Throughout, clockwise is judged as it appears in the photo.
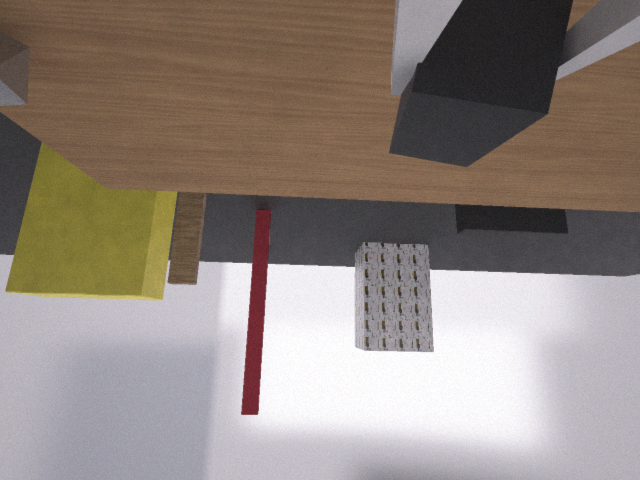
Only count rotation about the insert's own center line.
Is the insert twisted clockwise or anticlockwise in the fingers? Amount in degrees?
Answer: clockwise, 12 deg
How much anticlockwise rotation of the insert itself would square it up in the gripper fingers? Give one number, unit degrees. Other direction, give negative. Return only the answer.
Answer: 12
